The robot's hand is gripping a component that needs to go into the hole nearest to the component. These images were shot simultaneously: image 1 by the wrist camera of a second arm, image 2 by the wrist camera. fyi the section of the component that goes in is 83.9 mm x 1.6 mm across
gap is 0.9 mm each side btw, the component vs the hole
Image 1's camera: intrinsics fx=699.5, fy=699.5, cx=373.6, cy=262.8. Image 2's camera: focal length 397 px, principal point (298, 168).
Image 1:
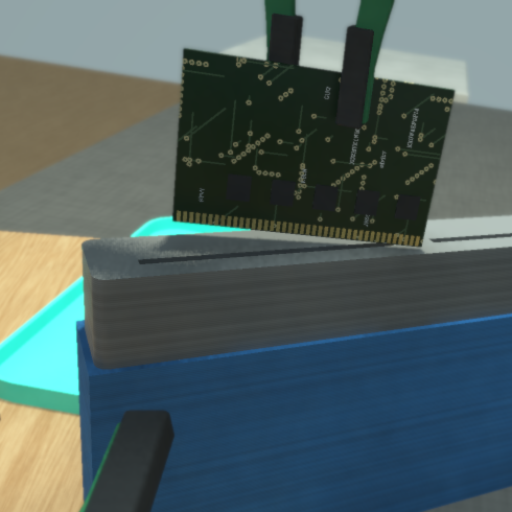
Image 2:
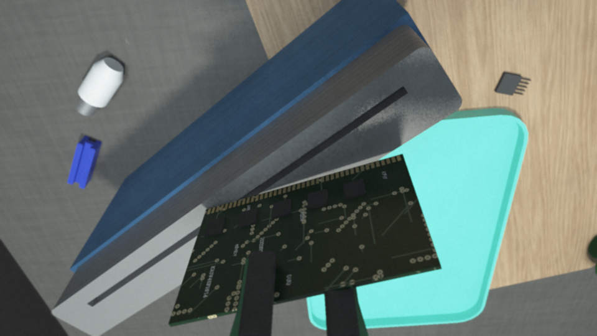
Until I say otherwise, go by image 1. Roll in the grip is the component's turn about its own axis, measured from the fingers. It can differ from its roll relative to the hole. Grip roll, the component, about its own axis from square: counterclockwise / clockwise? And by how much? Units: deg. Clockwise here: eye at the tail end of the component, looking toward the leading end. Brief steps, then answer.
Across its leading end, its midline runs from (178, 221) to (415, 246)
Square in the fingers, that would run from (190, 207) to (417, 262)
So it's rolled about 21° counterclockwise
Answer: 21 deg counterclockwise
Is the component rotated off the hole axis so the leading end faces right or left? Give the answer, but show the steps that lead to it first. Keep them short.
Leading end at (301, 234)
50 mm back along its center line: (322, 84)
If it were straight, that would be at (316, 84)
The difference has a component of 6.3 px right
At about 3.27 px/mm, that's 6.3 / 3.27 = 1.9 mm
Its tail end leans asin(1.9 / 50) = 2° that way, so its leading end points left
Answer: left
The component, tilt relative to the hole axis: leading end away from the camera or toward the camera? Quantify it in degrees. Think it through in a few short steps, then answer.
If it were straight, the component would be seen about 68° from end-on
It's seen about 69° from end-on
Its tail end leans 69 - 68 = 1° away from the camera, so its leading end points toward the camera
Answer: 1 deg toward
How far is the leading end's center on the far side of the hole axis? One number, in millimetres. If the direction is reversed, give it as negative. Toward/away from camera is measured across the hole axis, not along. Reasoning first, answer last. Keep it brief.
Image 1: leading end at (301, 234), hole at (276, 252)
Image 2: leading end at (299, 184), hole at (310, 154)
Let g be the gap along the axis, d the offset away from image 1's camera, and s the offset to the right in image 1
s ≈ 7.5 mm
In image 1 it looks 6.7 mm out along the axis: 0.92 g + 0.4 d - 0.01 s = 6.7
In image 2 it looks 11.6 mm out along the axis: 0.53 g + 0.83 d + 0.18 s = 11.6
Solving: g = 2.8 mm, d = 10.6 mm
Answer: 10.6
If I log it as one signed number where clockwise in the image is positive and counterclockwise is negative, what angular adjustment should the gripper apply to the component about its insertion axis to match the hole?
-18°
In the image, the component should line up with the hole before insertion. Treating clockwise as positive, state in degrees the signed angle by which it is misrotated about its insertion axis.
+18°
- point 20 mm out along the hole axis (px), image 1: (281, 193)
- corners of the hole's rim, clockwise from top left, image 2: (229, 205), (402, 86), (407, 93), (234, 210)
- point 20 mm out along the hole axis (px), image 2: (311, 185)
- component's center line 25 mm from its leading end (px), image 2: (297, 227)
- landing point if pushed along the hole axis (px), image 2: (299, 180)
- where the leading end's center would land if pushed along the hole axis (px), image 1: (300, 241)
